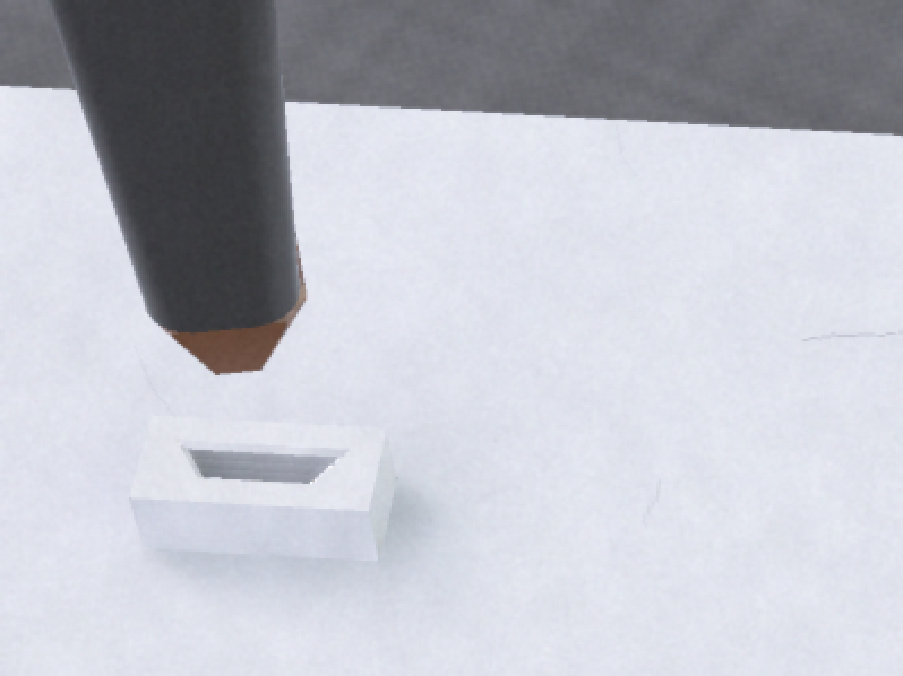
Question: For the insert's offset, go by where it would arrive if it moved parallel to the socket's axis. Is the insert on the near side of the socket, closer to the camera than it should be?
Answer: Yes
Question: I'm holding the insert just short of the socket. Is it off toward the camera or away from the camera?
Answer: It's off toward the camera.
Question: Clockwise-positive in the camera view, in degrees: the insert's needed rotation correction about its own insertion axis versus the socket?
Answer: 14°
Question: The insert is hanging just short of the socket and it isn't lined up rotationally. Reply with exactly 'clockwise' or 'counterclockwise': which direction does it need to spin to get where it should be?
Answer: clockwise
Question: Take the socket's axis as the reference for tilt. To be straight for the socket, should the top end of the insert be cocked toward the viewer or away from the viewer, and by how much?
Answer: Away from the viewer, 2°
